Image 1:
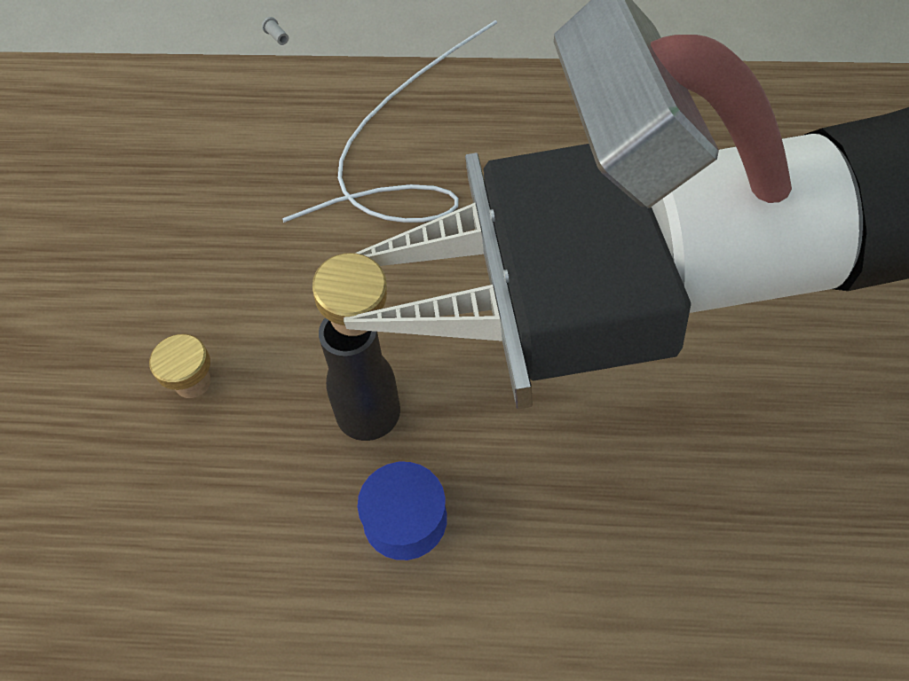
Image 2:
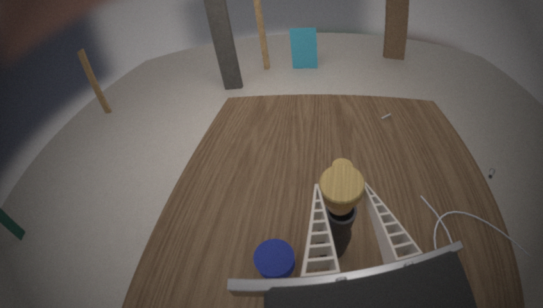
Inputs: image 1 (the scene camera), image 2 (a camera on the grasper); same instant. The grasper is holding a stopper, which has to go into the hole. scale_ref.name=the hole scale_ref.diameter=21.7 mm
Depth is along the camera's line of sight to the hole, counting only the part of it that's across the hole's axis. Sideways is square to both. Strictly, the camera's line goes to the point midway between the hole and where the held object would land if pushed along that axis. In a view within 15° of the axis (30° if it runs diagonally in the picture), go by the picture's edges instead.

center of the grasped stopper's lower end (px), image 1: x=353, y=315
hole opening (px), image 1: x=347, y=331
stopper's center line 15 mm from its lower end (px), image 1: x=351, y=298
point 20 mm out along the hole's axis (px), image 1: x=341, y=305
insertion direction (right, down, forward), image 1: [0.03, 0.53, 0.84]
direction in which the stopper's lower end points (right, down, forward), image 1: [-0.06, 0.45, 0.89]
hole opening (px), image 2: x=341, y=209
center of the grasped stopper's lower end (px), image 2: x=340, y=203
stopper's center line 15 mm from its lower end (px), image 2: x=341, y=192
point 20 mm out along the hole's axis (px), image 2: x=345, y=195
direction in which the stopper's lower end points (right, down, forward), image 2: [0.23, 0.66, 0.71]
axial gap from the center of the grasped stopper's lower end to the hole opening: 18 mm
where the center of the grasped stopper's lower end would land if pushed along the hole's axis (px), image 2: x=337, y=215
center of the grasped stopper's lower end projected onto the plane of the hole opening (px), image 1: x=358, y=338
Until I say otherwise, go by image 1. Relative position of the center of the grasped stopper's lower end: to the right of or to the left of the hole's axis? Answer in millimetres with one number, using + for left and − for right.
-4
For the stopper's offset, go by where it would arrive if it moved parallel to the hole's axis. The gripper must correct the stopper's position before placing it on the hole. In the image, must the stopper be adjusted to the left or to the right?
To the left
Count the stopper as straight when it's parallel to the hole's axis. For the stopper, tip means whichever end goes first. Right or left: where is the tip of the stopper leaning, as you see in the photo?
left
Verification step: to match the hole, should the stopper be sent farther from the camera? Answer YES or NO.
YES
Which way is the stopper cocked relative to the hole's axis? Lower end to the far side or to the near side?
far side
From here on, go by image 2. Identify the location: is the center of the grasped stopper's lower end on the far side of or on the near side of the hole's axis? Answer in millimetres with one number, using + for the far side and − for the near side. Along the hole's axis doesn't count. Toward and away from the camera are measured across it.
-6
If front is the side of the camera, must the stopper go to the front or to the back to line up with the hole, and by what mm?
To the back, 6 mm.
